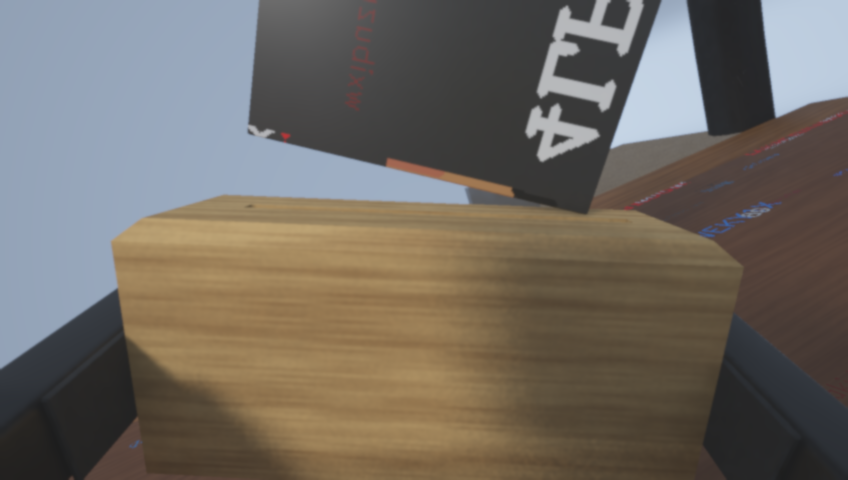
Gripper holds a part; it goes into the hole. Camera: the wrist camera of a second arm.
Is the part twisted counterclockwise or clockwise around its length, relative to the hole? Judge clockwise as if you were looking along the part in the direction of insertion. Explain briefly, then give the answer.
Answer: Across its tip, its midline runs from (256, 136) to (577, 212)
Matched to the hole, that would run from (249, 136) to (573, 209)
So it's rolled about 5° clockwise
Answer: clockwise
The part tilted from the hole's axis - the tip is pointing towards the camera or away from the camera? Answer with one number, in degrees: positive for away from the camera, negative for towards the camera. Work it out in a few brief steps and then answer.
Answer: If it were straight, the part would be seen about 85° from end-on
It's seen about 81° from end-on
Its tail end leans 85 - 81 = 4° towards the camera, so its tip points away from the camera
Answer: 4
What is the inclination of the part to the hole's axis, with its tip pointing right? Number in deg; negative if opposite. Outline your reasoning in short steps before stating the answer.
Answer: Tip at (413, 173)
20 mm back along its center line: (442, 34)
If it were straight, that would be at (417, 32)
The difference has a component of 25.4 px right
At about 7.05 px/mm, that's 25.4 / 7.05 = 3.6 mm
Its tail end leans asin(3.6 / 20) = 10° that way, so its tip points left
Answer: -10
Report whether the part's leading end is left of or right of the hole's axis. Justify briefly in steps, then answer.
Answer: Tip at (413, 173), hole at (437, 213)
Gap along the axis ≈ 5.1 mm
Pushed straight in, it lands at (412, 206)
Its miss has a component of 24.7 px left
Scale that way ≈ 6.59 px/mm
Offset = 24.7 / 6.59 = 3.7 mm
Answer: left
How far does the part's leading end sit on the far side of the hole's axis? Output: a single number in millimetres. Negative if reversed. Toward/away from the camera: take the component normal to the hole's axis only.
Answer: 5.3
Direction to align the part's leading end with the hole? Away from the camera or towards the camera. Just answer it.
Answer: towards
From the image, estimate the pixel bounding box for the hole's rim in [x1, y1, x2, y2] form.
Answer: [243, 204, 634, 222]
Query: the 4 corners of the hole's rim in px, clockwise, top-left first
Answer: (243, 207), (251, 204), (626, 219), (634, 222)
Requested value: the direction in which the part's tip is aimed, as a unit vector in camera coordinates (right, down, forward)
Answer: [-0.21, 0.93, 0.30]
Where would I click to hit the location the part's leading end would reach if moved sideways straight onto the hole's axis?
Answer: (438, 177)
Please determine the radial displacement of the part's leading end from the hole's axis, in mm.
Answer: 6.5 mm
